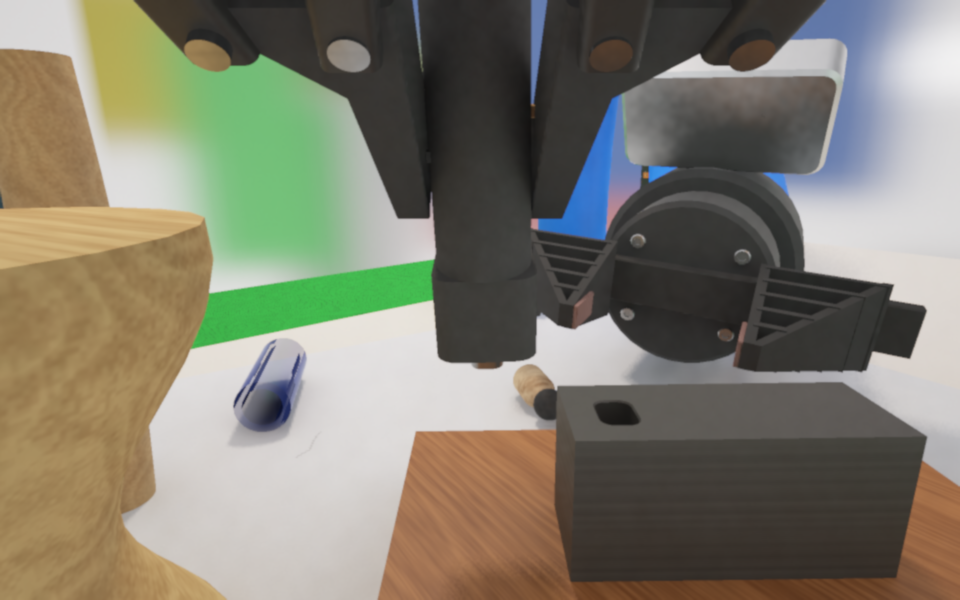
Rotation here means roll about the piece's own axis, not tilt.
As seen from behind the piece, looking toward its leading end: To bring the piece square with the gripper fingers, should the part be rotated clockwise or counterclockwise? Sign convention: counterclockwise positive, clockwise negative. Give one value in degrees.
0
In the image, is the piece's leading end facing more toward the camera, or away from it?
away
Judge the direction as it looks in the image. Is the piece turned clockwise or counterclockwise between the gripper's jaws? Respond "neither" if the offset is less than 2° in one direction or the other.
neither
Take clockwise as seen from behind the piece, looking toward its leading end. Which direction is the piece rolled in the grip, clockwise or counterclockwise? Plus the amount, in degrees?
0°
